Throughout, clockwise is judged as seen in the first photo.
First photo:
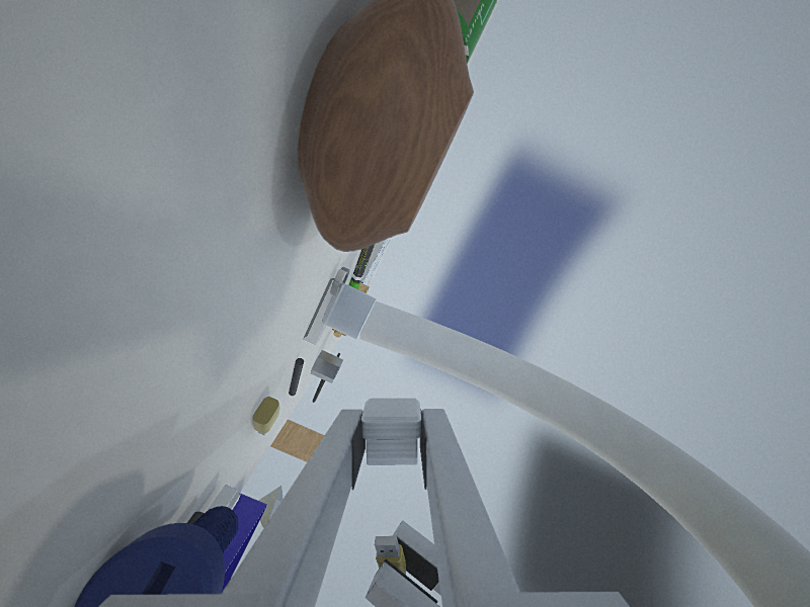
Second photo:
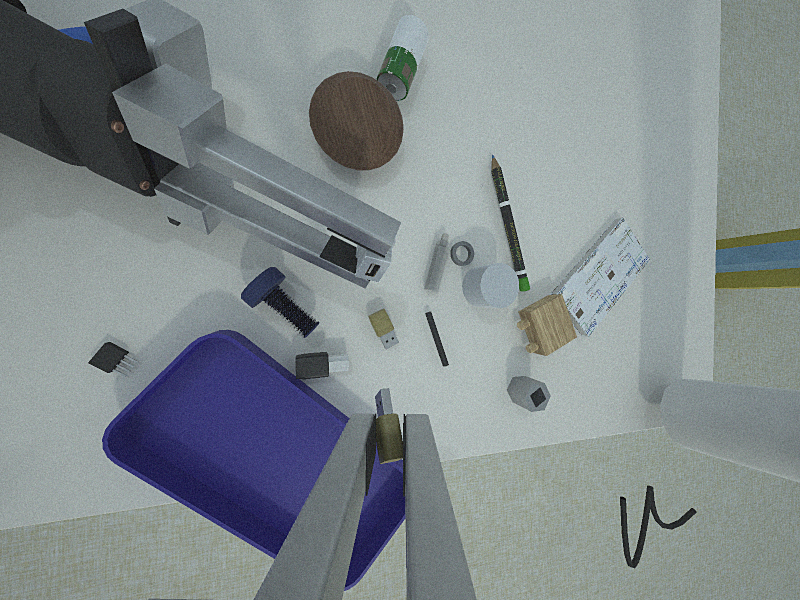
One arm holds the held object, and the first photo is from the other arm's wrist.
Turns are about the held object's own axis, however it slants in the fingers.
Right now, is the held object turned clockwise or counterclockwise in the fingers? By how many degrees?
Counterclockwise, 17.4 degrees
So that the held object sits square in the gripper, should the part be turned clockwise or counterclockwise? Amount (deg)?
Clockwise, 17.4 degrees
